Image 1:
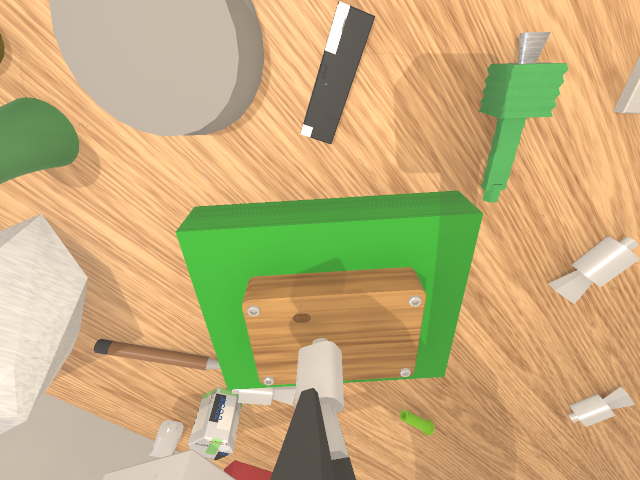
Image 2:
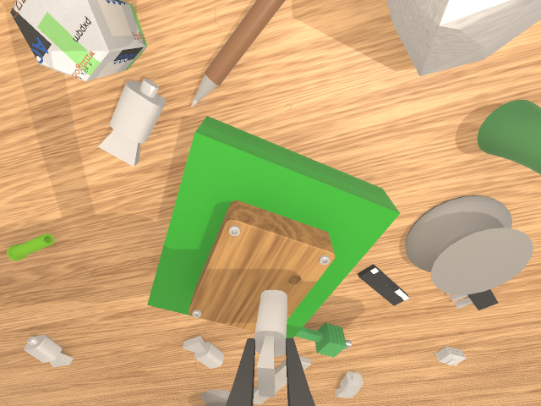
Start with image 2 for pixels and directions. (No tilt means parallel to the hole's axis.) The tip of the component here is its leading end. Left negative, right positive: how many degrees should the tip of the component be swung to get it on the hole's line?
-5°

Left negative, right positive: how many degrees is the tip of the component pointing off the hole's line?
5°

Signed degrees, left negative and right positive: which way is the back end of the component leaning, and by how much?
-5°

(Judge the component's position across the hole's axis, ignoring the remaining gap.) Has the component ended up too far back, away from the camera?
Yes

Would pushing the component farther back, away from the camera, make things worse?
Yes

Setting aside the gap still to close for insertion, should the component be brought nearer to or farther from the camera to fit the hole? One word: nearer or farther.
nearer

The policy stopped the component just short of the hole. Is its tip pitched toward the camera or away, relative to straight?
Its tip is pitched away from the camera.

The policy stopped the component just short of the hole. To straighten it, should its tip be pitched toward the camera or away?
Its tip should be pitched toward the camera.

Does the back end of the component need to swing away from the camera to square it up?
Yes

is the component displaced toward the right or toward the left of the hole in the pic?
toward the left

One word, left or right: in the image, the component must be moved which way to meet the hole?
right

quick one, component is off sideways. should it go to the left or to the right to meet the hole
to the right

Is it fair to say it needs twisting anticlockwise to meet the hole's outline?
No

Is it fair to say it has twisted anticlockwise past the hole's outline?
Yes

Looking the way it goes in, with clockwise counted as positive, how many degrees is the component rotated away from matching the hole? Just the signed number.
-25
